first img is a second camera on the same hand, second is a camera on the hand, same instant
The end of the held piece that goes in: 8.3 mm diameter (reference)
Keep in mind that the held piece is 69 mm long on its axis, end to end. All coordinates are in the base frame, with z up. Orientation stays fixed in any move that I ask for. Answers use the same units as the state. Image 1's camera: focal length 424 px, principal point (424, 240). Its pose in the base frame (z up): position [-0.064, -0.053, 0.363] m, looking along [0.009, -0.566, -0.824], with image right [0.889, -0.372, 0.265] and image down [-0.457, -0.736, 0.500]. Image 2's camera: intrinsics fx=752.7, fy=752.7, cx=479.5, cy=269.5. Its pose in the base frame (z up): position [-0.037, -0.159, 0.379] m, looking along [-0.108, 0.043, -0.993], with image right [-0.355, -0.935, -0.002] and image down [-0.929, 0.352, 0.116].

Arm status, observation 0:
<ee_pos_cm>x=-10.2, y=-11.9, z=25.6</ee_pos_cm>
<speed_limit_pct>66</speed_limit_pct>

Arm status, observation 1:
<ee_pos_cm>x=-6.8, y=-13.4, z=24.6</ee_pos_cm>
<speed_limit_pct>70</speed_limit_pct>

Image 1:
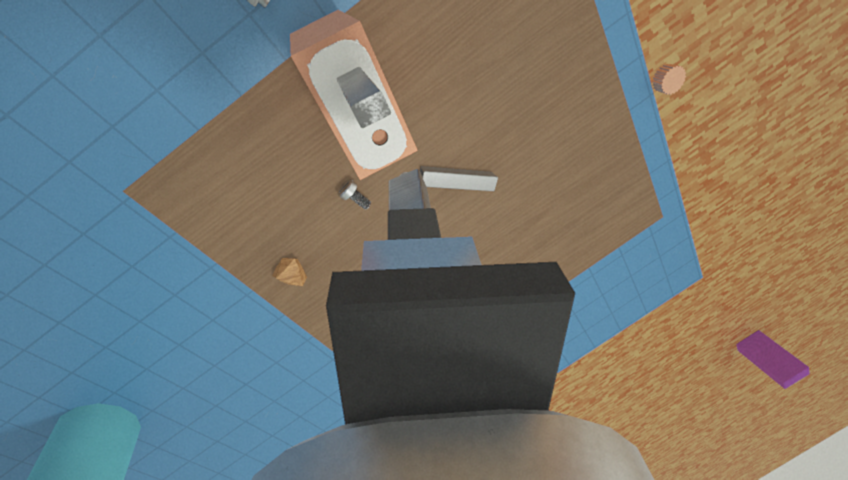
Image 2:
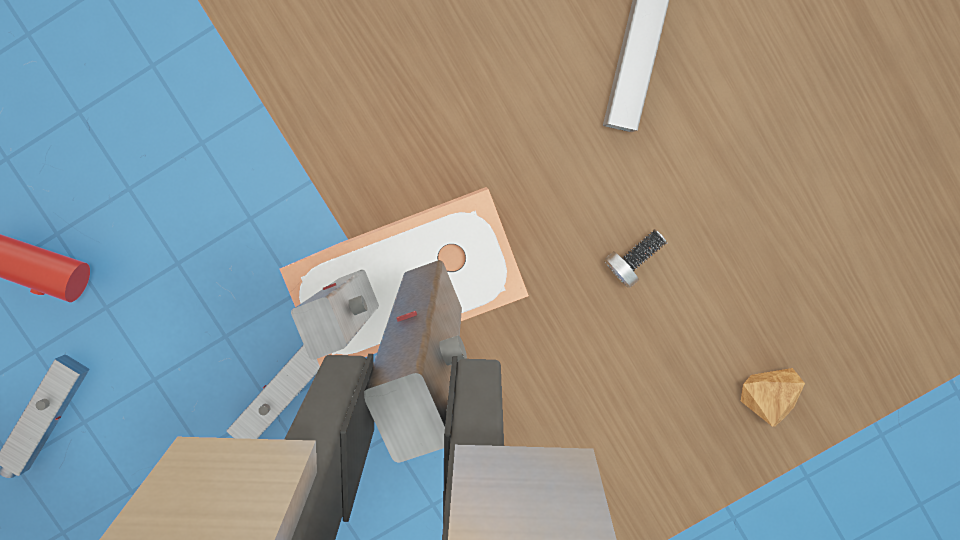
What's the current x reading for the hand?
-6.8 cm
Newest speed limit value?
70%
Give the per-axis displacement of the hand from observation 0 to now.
x=3.4, y=-1.5, z=-1.0
